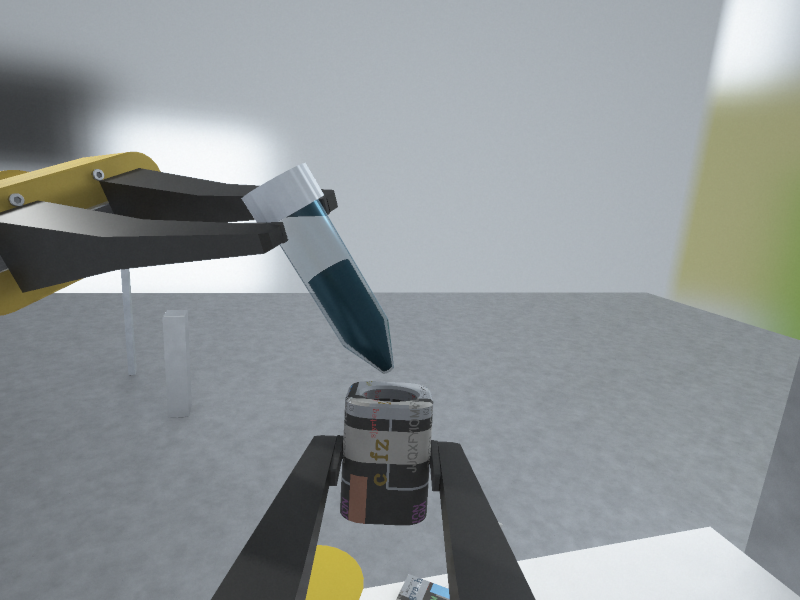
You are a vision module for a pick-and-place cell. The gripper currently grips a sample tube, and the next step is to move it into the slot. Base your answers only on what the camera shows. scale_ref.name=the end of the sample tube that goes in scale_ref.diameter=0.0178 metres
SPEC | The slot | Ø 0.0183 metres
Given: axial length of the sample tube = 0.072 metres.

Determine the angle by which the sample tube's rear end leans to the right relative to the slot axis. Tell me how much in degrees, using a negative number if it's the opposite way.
-32
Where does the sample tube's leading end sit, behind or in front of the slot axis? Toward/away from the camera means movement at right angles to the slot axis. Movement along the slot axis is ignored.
Behind
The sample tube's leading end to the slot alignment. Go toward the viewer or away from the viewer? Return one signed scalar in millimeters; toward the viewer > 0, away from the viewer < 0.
+6.5
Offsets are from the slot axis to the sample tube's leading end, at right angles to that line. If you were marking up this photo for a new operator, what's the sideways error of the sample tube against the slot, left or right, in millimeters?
Left, 0.9 mm
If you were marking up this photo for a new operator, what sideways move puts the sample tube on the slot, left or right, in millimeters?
Right, 0.9 mm
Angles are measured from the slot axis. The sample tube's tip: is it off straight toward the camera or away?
Away, by 13°.
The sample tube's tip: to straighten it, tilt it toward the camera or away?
Toward, by 13°.
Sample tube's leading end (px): (388, 369)
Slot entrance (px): (389, 393)
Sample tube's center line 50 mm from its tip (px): (312, 243)
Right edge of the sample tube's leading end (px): (394, 367)
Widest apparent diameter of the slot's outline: 55 px
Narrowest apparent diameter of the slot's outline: 14 px
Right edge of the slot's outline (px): (417, 394)
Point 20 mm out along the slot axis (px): (392, 333)
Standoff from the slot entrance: 6.4 mm
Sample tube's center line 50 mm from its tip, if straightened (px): (396, 223)
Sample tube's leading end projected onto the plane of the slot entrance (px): (387, 388)
